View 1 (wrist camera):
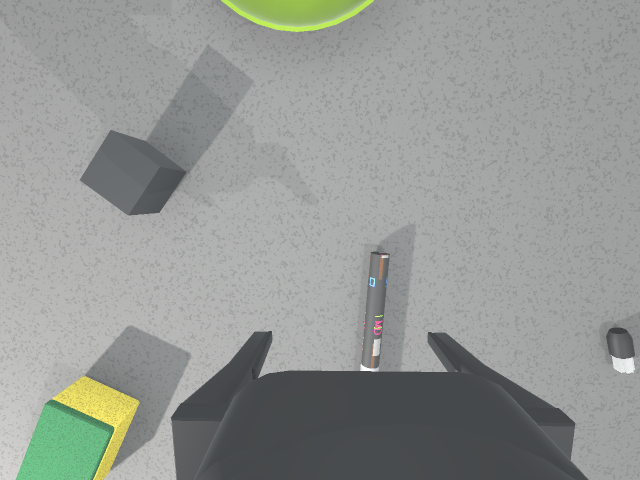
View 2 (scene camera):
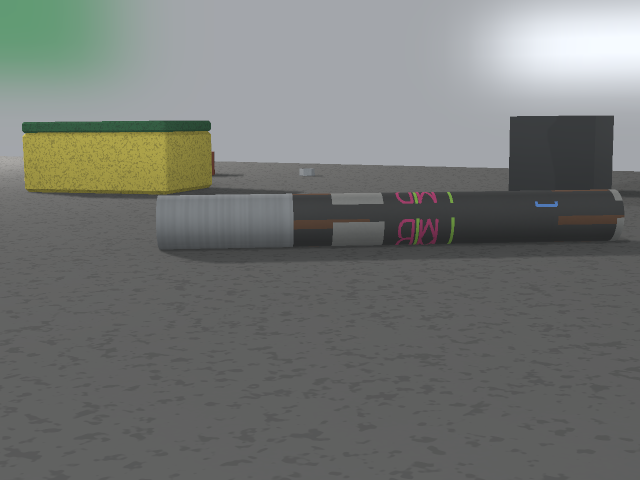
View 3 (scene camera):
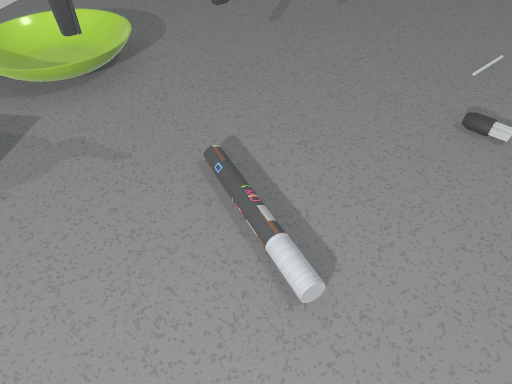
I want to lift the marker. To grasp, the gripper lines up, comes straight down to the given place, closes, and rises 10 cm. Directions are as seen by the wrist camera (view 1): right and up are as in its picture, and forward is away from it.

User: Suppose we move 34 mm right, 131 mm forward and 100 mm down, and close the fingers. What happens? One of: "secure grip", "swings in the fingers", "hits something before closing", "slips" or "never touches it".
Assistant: secure grip

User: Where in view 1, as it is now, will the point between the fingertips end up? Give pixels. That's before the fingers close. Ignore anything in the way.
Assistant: (372, 398)

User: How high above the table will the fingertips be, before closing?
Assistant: 6 mm
